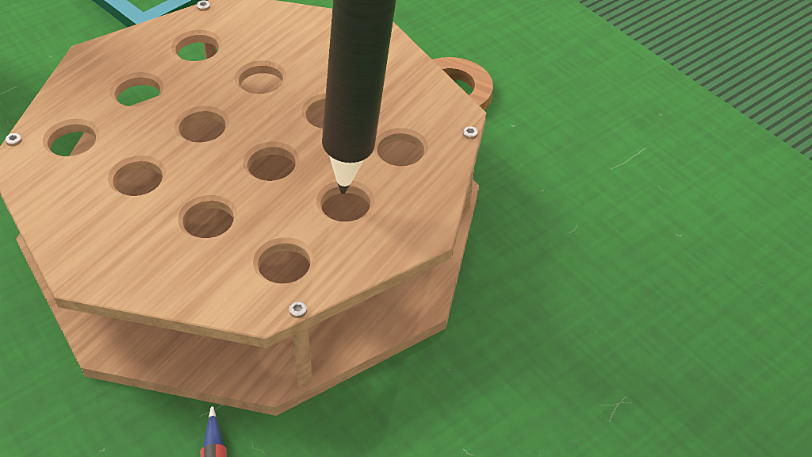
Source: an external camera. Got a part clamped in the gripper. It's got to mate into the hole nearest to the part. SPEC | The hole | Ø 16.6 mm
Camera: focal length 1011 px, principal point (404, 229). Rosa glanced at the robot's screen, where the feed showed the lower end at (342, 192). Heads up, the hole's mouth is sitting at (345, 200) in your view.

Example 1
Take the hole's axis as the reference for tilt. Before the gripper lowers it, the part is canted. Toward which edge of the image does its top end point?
Right

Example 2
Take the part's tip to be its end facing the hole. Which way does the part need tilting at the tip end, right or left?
Right

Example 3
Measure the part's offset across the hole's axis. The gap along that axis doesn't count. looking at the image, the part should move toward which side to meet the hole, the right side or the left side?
the right side

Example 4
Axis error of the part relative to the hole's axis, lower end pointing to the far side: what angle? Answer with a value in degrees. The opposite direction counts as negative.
7

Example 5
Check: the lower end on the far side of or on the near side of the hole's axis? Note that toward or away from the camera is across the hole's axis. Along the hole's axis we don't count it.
Near side

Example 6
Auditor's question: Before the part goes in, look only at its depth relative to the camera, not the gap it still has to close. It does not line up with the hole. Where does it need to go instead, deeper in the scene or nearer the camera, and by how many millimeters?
Deeper in the scene, 3.8 mm

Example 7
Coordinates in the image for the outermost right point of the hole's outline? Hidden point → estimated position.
(370, 199)

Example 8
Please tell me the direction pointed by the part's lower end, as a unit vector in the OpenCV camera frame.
[-0.12, 0.58, 0.81]

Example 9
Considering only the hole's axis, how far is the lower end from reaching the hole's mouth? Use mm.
8.0 mm

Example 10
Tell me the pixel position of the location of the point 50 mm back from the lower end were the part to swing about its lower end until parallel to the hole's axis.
(338, 71)

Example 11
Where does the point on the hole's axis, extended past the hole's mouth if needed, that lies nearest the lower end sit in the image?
(344, 183)

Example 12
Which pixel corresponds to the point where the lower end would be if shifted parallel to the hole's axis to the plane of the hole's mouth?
(343, 208)
